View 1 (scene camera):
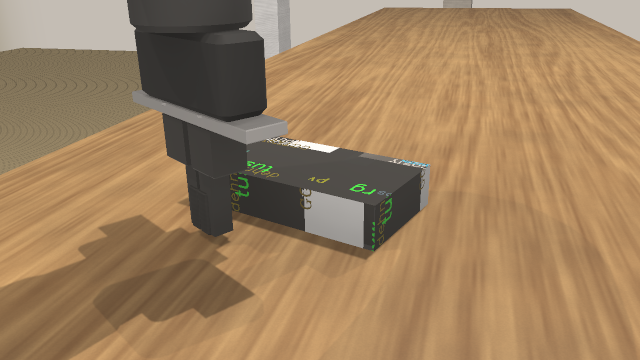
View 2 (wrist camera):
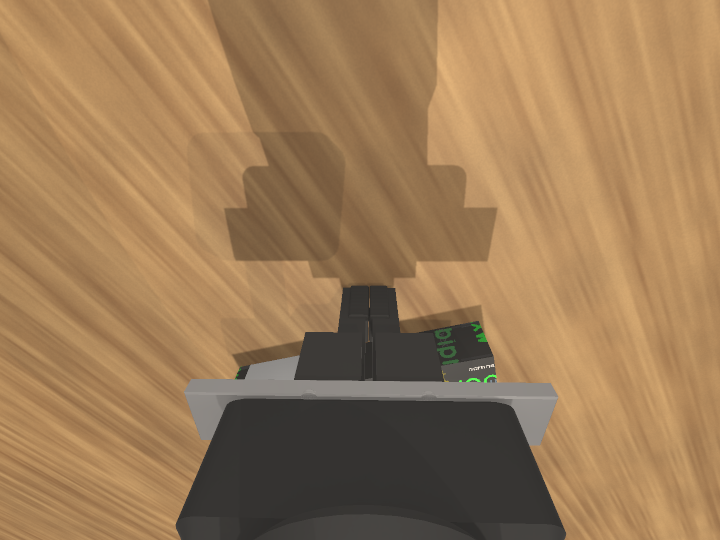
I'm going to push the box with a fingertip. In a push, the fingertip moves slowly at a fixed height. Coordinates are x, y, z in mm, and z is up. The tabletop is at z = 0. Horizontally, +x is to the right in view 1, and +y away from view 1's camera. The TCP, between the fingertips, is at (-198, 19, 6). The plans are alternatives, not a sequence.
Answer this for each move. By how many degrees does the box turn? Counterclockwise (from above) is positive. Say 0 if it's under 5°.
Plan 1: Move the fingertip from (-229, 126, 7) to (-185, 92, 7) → 0
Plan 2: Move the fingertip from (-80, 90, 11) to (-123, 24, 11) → -41
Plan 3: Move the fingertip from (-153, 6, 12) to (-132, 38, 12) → 19
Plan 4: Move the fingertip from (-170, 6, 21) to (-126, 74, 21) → 28
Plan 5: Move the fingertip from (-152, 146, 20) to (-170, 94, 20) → 17
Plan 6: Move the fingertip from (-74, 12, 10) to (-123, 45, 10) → 0
